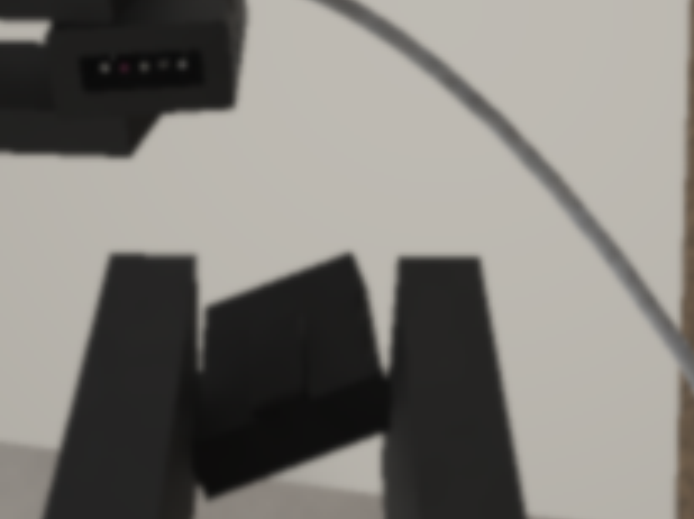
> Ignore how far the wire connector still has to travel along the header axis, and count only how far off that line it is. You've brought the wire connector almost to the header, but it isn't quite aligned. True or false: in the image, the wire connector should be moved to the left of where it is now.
True

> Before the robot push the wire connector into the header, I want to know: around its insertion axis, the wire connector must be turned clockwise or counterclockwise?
Clockwise

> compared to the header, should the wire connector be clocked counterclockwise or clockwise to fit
clockwise

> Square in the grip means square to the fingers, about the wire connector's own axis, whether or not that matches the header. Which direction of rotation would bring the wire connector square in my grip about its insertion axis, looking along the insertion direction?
Clockwise

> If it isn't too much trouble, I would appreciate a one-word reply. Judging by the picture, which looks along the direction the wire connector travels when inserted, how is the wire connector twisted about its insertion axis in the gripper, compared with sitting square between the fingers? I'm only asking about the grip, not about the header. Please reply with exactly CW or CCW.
CCW

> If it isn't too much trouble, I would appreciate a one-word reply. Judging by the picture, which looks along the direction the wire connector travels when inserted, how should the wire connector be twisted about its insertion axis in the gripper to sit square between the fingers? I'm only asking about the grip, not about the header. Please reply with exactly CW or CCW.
CW

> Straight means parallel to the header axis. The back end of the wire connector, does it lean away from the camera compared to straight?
No

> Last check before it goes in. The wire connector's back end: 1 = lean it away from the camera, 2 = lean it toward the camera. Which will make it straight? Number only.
1

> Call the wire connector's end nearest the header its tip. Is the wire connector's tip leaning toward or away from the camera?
It's leaning away from the camera.

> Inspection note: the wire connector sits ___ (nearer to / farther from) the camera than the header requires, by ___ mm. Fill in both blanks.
Farther from, 1.6 mm

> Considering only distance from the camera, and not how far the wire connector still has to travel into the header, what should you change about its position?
Move it closer to the camera

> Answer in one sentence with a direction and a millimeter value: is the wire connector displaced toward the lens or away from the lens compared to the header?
It is displaced 1.6 mm away from the lens.
